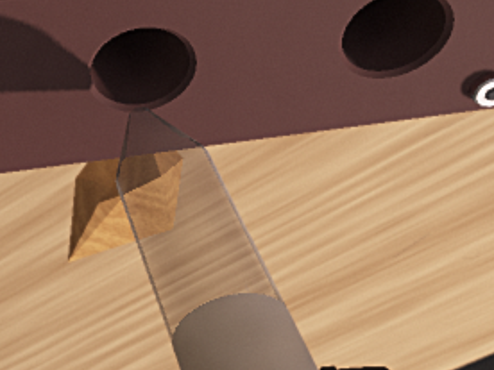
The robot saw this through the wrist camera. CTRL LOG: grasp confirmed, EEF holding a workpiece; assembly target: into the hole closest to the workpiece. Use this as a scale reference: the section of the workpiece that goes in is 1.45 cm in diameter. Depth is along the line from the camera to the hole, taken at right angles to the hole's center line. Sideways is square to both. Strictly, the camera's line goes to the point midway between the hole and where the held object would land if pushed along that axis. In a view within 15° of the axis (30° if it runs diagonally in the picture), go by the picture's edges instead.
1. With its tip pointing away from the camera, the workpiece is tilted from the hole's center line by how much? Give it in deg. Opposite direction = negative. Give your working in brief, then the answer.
If it were straight, the workpiece would be seen about 44° from end-on
It's seen about 44° from end-on
Its rear end leans 44 - 44 = 0°
Answer: 0
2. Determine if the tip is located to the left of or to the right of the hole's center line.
left
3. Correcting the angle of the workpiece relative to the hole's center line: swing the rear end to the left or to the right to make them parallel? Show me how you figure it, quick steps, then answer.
Tip at [139, 115]
30 mm back along its center line: [202, 264]
If it were straight, that would be at [189, 269]
The difference has a component of 13.7 px to the right
At about 7.68 px/mm, that's 13.7 / 7.68 = 1.8 mm
Its rear end leans asin(1.8 / 30) = 3° that way, so its tip points to the left
Answer: left
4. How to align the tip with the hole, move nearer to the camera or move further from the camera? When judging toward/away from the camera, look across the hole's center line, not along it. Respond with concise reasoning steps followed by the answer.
Tip at [139, 115], hole at [141, 70]
Gap along the axis ≈ 6.1 mm
Pushed straight in, it lands at [131, 91]
Its miss has a component of 16.9 px further from the camera
Scale that way ≈ 4.5 px/mm
Offset = 16.9 / 4.5 = 3.8 mm
Answer: nearer
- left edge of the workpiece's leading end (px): [128, 119]
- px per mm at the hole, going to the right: 6.2
